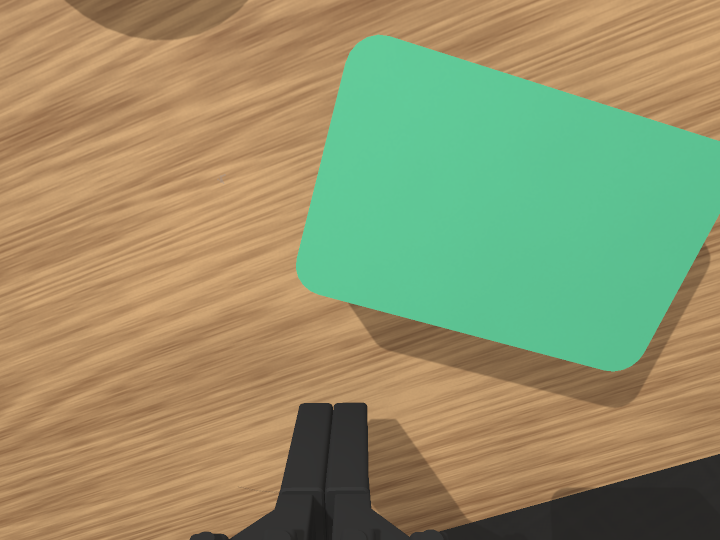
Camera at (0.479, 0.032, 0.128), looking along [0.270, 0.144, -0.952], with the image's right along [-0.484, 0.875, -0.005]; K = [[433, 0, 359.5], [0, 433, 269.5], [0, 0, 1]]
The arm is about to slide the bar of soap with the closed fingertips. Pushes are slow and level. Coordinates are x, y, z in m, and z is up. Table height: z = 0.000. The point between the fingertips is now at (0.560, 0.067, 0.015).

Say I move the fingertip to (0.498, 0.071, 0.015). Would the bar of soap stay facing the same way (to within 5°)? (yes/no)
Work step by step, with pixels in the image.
The push goes from (334, 428) to (451, 267).
In the image, it goes mostly up.
The center of mass is at (493, 212).
The push's line passes through the center of mass.
Pushing up, through the center of mass, slides it with almost no turn.
Answer: yes
